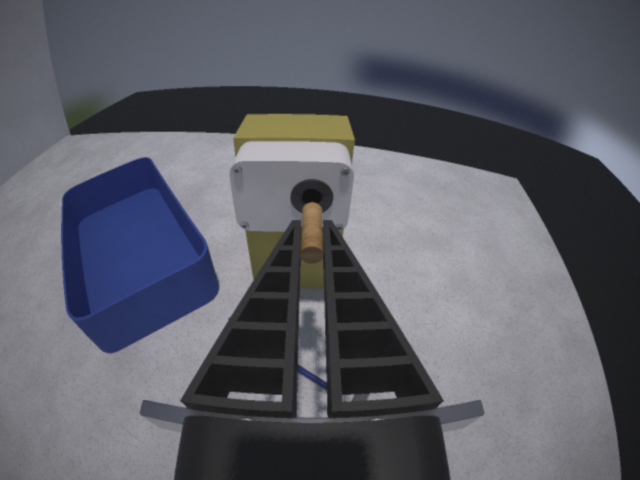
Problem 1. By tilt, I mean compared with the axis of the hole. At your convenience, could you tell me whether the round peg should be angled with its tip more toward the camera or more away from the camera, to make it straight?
Toward
